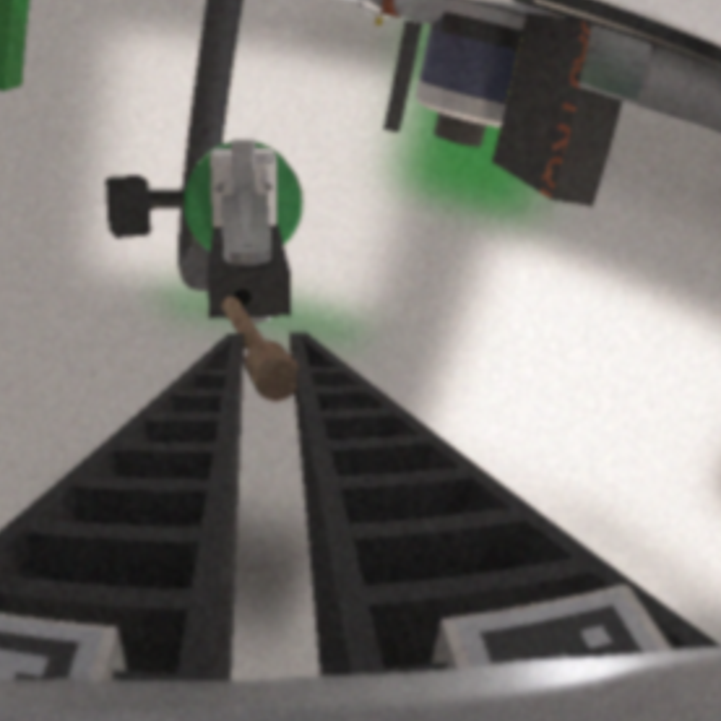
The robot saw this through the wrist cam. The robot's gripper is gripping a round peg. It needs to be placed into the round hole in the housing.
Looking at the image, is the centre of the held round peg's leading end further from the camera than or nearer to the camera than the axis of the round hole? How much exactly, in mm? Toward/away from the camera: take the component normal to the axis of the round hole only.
nearer, 7.8 mm
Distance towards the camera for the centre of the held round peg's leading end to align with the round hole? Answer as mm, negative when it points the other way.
-7.8
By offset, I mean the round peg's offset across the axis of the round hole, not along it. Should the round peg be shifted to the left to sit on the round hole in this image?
No
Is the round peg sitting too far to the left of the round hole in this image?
Yes
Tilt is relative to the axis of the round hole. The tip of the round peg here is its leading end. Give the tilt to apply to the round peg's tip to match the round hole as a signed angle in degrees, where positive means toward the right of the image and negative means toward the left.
+8°
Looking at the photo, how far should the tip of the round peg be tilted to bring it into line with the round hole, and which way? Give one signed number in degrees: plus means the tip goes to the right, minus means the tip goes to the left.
8°
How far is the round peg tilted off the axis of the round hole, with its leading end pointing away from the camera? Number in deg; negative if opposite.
10
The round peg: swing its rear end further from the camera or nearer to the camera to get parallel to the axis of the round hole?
further
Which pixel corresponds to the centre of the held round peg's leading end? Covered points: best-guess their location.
(230, 304)
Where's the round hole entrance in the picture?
(242, 297)
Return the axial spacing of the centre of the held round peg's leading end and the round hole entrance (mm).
26.4 mm
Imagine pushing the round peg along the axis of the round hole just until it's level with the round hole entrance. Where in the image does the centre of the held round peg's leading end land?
(231, 276)
